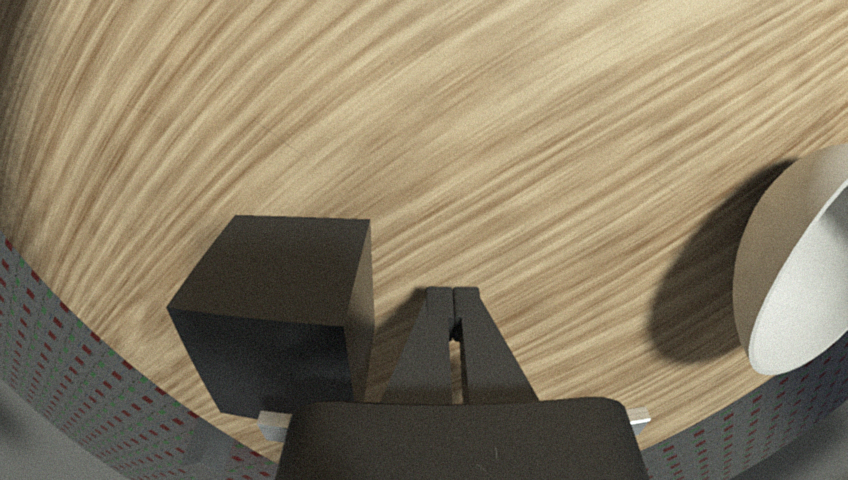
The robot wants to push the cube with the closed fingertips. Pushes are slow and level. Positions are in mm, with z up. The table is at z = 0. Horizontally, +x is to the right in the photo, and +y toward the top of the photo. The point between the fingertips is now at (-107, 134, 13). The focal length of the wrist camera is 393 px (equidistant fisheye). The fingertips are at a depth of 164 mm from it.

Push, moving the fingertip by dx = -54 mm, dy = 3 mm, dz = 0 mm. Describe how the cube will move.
It slides along with almost no turn.
